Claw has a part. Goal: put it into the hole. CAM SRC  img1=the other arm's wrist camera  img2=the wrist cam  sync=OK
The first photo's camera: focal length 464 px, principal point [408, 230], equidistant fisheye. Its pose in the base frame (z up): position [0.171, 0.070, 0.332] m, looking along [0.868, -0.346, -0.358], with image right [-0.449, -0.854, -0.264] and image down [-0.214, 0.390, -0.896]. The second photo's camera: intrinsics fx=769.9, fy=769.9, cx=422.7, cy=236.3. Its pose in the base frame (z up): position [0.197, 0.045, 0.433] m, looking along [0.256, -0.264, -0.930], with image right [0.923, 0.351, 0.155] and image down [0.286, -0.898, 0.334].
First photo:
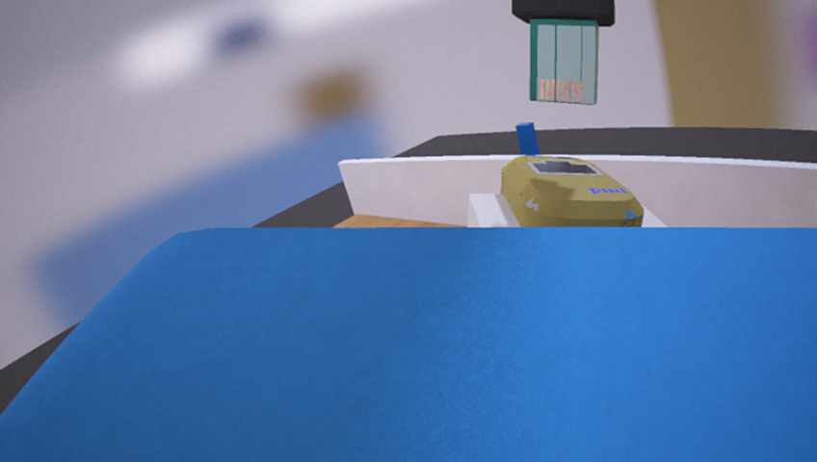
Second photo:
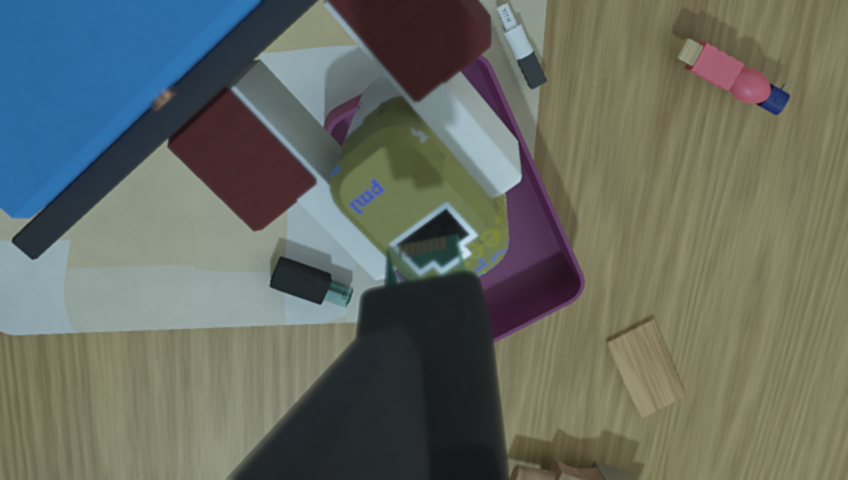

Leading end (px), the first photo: [563, 102]
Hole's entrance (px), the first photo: [564, 168]
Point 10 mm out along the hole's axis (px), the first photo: [568, 118]
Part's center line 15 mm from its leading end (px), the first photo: [565, 20]
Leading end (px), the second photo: [426, 256]
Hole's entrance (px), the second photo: [432, 239]
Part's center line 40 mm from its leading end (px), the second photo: [427, 443]
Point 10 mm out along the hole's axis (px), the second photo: [430, 268]
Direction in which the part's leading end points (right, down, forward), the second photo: [0.00, -0.54, 0.84]
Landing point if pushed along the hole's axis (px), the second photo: [430, 218]
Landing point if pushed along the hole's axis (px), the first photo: [558, 173]

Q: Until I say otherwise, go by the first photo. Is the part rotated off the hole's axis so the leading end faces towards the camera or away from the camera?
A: Towards

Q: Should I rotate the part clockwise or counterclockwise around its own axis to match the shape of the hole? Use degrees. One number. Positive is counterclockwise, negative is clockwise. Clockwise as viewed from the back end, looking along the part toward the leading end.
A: 27

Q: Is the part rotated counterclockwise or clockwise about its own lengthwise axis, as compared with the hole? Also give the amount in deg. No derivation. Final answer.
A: Clockwise, 27°

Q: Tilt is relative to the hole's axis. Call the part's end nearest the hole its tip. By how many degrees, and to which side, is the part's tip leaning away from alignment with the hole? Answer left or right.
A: 2 degrees, right

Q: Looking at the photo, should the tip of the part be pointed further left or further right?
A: It should be pointed further left.

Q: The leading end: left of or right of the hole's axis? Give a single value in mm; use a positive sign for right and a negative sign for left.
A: -1

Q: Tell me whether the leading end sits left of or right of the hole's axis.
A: Left

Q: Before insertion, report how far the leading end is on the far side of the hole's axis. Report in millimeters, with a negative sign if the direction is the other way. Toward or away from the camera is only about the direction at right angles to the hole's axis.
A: -4

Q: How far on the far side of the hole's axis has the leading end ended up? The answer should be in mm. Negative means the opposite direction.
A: -4

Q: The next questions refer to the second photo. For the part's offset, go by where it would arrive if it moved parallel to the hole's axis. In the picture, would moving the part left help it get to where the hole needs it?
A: No

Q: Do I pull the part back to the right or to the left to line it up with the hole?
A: right
